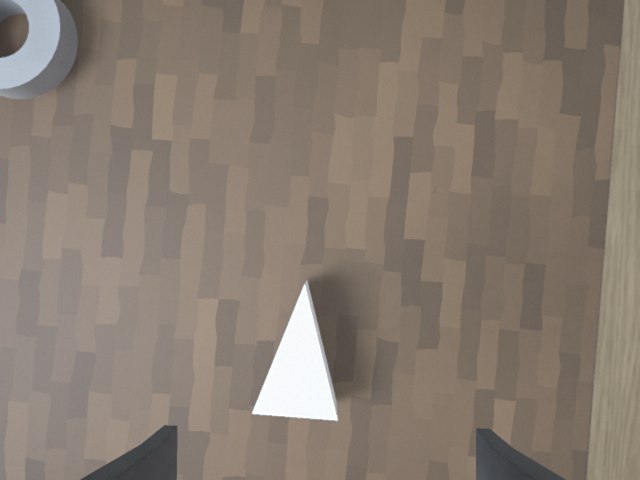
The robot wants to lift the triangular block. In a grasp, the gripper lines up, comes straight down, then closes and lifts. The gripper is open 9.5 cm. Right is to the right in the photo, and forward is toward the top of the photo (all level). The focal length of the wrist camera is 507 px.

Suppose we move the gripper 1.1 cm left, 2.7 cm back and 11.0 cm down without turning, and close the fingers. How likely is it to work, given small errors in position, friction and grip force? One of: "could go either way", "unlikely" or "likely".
could go either way

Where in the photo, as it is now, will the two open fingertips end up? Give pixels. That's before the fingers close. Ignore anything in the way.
(217, 417) and (394, 419)

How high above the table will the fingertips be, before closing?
1.2 cm
